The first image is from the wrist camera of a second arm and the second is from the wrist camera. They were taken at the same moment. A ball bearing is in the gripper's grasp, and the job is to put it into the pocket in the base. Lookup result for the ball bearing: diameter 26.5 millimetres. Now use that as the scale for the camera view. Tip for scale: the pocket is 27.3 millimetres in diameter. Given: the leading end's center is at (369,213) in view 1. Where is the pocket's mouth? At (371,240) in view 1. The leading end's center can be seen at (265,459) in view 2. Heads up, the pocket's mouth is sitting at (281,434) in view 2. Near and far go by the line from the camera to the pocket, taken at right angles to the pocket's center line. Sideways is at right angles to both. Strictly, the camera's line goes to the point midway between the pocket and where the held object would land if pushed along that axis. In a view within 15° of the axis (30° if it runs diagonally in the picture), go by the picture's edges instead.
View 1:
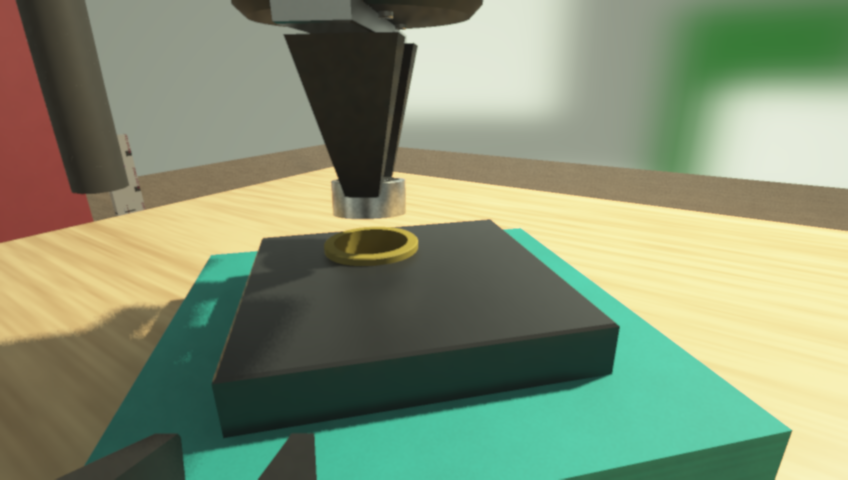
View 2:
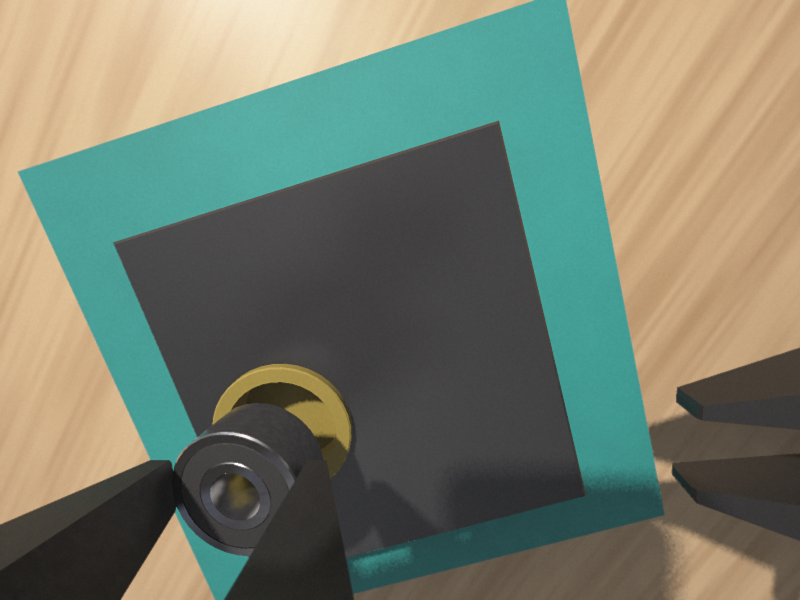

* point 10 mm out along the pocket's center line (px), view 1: (369,214)
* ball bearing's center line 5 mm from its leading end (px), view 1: (369,199)
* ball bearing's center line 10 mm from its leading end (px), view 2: (241,489)
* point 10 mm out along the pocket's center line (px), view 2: (267,457)
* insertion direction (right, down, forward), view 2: [0.00, -0.18, 0.98]
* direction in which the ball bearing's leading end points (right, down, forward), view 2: [0.13, -0.19, 0.97]
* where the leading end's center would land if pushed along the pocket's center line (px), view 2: (280,434)
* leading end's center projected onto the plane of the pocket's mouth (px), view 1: (371,240)

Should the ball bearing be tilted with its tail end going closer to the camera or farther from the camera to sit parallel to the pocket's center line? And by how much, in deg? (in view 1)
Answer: 8° closer

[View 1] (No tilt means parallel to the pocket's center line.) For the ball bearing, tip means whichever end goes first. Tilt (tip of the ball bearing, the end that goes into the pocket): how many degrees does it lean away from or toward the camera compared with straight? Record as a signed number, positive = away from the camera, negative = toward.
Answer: -8°

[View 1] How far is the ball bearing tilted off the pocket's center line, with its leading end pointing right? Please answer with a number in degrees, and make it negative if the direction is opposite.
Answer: -1

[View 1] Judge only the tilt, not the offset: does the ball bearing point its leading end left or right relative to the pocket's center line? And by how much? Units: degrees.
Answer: 1° left

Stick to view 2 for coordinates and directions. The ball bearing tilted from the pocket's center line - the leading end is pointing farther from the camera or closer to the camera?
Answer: closer

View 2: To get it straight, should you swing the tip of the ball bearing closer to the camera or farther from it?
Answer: farther
